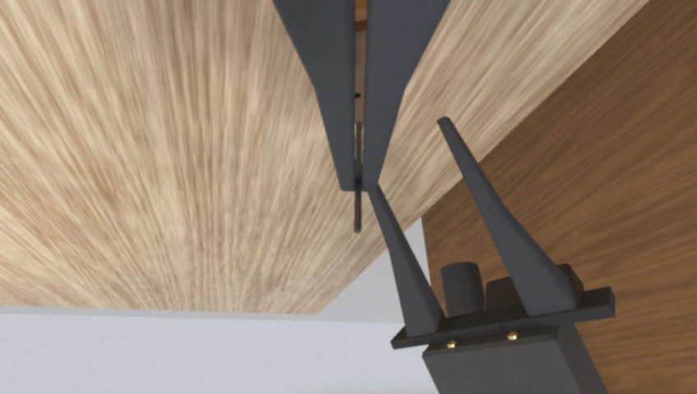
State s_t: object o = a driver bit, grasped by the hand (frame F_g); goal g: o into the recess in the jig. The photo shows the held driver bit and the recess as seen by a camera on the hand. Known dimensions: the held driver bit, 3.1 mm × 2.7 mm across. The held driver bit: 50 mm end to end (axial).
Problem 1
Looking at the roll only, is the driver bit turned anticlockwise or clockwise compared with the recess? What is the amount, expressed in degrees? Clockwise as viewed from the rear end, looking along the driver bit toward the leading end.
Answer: Hard to tell from this view: probably between 28 degrees clockwise and 19 degrees anticlockwise. A closer look or another angle would help.

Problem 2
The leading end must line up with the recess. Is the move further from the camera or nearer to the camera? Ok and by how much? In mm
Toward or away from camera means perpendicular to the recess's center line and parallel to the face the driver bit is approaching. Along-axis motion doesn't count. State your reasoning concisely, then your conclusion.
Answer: Leading end at (359, 123), recess at (357, 95)
Gap along the axis ≈ 18.3 mm
Pushed straight in, it lands at (357, 91)
Its miss has a component of 4.3 px nearer to the camera
Scale that way ≈ 1.65 px/mm
Offset = 4.3 / 1.65 = 2.6 mm
Answer: Further, 2.6 mm

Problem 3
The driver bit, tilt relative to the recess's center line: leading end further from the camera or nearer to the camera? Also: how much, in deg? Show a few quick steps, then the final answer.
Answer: If it were straight, the driver bit would be seen about 49° from end-on
It's seen about 48° from end-on
Its rear end leans 49 - 48 = 1° nearer to the camera, so its leading end points further from the camera
Answer: Further, 1 degree

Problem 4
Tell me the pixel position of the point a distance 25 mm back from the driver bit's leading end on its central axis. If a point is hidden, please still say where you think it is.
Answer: (358, 172)

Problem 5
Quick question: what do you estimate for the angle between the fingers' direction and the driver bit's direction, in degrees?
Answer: 90 degrees

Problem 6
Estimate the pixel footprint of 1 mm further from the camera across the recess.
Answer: 1.6

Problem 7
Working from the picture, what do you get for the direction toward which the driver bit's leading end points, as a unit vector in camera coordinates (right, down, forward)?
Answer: [0.02, -0.87, 0.49]

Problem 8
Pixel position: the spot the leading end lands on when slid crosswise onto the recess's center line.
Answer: (359, 127)

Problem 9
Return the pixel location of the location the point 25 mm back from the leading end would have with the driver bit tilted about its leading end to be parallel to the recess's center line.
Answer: (362, 172)
